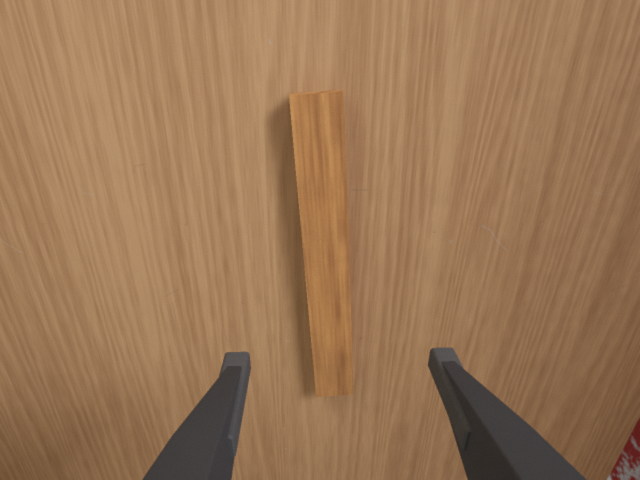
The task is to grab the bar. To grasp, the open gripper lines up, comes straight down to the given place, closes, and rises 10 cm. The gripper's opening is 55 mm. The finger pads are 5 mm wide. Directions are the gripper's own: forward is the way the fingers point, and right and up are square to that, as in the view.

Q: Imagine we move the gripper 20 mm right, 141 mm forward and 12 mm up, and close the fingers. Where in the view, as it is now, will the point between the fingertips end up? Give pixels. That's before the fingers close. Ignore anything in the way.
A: (353, 185)

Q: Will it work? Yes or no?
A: No
